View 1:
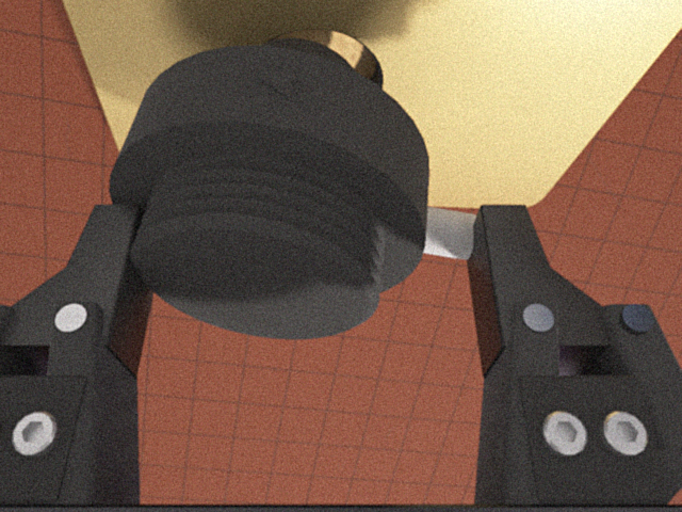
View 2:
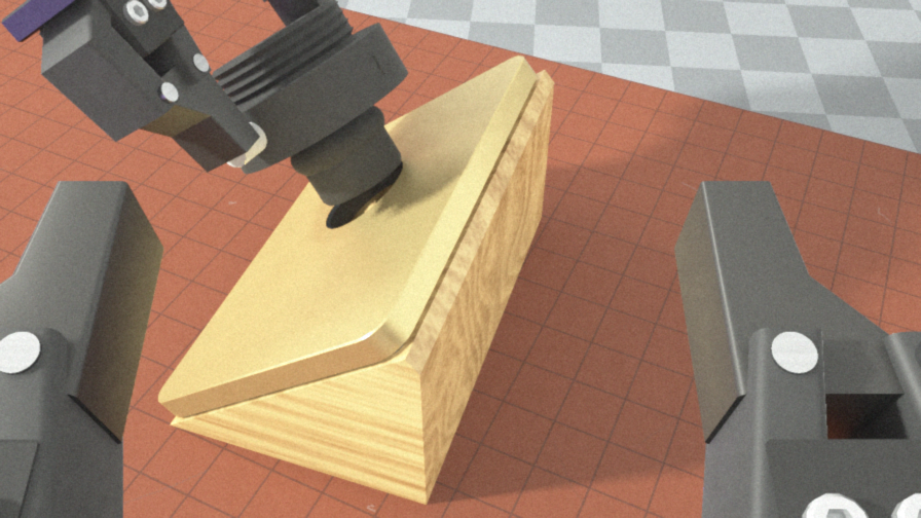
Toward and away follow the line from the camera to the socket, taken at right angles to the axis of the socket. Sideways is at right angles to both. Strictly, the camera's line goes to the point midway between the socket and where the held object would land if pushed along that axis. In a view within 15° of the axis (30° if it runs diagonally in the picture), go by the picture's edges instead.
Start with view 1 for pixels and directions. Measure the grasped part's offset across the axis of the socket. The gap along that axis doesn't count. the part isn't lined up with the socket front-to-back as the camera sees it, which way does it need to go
back, away from the camera
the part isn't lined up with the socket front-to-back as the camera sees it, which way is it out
forward, toward the camera
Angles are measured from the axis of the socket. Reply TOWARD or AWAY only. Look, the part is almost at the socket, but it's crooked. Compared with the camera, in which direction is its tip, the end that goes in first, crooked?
AWAY
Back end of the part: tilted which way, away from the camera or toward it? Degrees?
Toward the camera, 4°
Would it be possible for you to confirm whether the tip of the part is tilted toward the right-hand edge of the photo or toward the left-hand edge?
It is tilted toward the right-hand edge.
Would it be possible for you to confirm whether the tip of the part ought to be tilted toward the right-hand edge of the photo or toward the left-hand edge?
It ought to be tilted toward the left-hand edge.
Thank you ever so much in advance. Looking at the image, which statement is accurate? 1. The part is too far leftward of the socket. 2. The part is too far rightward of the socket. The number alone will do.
1
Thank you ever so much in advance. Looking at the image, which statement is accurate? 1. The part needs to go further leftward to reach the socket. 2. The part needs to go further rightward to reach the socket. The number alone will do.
2
